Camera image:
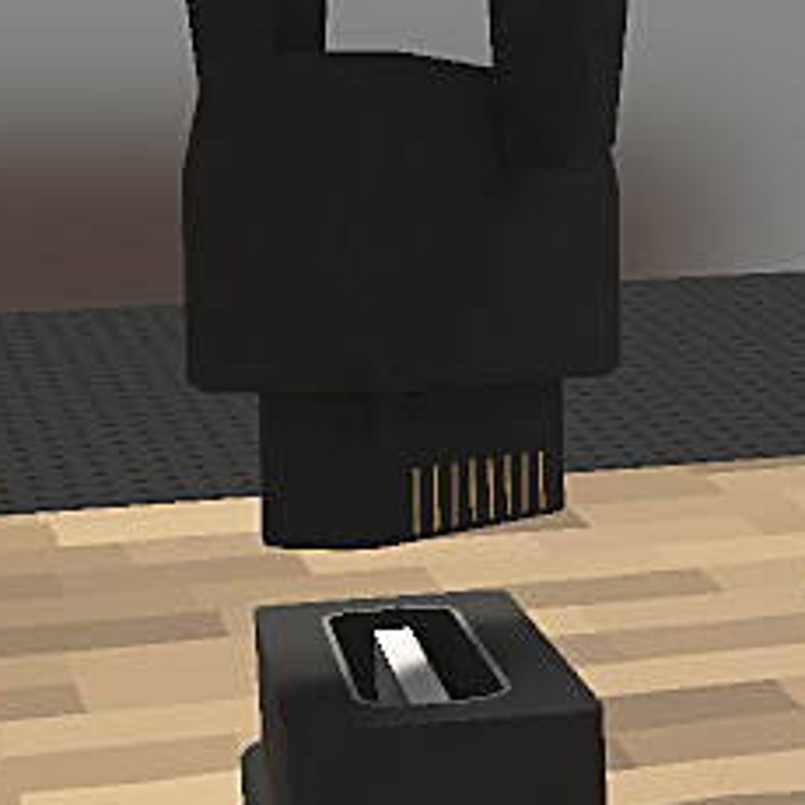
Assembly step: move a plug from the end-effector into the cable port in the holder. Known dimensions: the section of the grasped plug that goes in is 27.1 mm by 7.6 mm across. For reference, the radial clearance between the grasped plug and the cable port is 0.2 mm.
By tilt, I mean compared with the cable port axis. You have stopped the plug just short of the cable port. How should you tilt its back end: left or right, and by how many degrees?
Left, 2°
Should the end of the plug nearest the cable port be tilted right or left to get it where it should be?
right
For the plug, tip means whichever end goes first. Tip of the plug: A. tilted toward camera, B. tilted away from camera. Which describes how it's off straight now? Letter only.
A
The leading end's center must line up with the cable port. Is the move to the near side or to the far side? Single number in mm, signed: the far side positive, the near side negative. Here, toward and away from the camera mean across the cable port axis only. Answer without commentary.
+3.9
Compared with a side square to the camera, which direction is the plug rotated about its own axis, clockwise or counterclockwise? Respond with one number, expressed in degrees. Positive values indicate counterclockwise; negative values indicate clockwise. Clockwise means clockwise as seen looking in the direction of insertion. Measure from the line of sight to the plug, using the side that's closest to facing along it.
-28
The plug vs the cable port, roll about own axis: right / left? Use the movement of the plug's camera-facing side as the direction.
left
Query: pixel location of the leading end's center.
(423, 527)
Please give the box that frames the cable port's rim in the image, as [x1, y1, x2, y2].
[325, 605, 510, 708]
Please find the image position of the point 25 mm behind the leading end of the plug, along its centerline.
(415, 94)
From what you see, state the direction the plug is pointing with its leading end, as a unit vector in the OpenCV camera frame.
[0.02, 1.00, 0.06]
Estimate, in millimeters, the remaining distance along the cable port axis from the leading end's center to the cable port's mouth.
8.2 mm
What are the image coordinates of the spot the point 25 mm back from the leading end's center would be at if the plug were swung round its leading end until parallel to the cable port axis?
(401, 93)
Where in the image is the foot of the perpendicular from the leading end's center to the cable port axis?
(402, 517)
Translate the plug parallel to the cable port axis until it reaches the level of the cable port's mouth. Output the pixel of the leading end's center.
(430, 664)
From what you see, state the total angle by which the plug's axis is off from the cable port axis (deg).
4°
